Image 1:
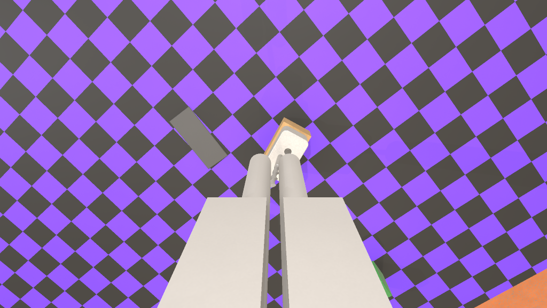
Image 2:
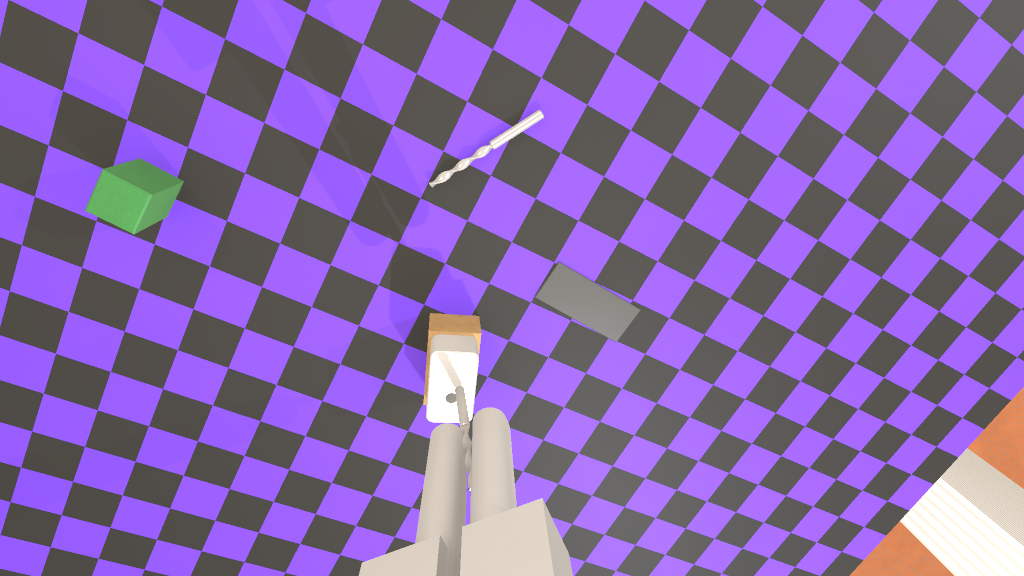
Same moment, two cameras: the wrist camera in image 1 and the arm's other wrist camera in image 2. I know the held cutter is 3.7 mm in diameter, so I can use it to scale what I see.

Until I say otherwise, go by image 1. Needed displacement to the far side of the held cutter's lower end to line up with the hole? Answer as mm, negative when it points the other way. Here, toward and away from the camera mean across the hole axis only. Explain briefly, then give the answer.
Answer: Image 1: leading end at (280, 156), hole at (287, 151)
Image 2: leading end at (459, 389), hole at (451, 398)
Let g be the gap along the axis, d the offset away from image 1's camera, and s the offset to the right in image 1
s ≈ -4.8 mm
In image 1 it looks 3.4 mm out along the axis: 0.29 g + 0.95 d + 0.04 s = 3.4
In image 2 it looks -3.4 mm out along the axis: 0.56 g - 0.77 d + 0.3 s = -3.4
Solving: g = 1.2 mm, d = 3.4 mm
=> -3.4
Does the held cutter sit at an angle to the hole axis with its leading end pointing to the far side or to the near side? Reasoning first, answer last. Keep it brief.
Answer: If it were straight, the held cutter would be seen about 18° from end-on
It's seen about 16° from end-on
Its tail end leans 18 - 16 = 2° to the near side, so its leading end points to the far side
=> Far side
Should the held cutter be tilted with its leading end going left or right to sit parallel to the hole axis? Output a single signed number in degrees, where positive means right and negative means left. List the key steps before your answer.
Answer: Leading end at (280, 156)
50 mm back along its center line: (272, 183)
If it were straight, that would be at (277, 189)
The difference has a component of 5.1 px left
At about 2.08 px/mm, that's 5.1 / 2.08 = 2.5 mm
Its tail end leans asin(2.5 / 50) = 3° that way, so its leading end points right
=> -3
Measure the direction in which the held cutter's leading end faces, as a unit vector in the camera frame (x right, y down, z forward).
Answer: [0.09, -0.22, 0.97]
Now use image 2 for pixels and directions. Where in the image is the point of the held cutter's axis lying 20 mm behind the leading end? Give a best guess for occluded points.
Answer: (464, 421)
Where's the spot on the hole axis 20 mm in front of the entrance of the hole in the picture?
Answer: (451, 429)
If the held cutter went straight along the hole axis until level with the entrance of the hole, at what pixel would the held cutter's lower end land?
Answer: (459, 387)
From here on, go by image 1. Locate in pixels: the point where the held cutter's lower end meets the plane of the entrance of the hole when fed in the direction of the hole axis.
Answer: (280, 156)
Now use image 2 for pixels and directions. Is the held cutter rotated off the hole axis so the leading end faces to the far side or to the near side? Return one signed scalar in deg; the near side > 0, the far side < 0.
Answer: 2
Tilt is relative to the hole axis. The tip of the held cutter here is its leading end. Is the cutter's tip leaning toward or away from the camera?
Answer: It's leaning toward the camera.
